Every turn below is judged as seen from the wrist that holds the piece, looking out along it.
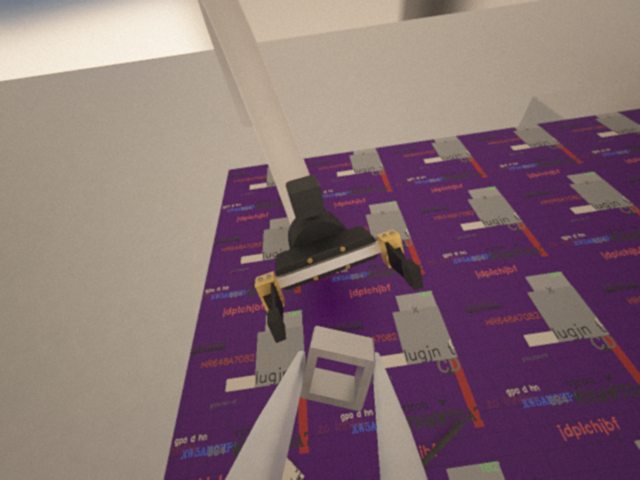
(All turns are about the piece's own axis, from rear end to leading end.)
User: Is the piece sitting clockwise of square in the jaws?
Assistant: yes
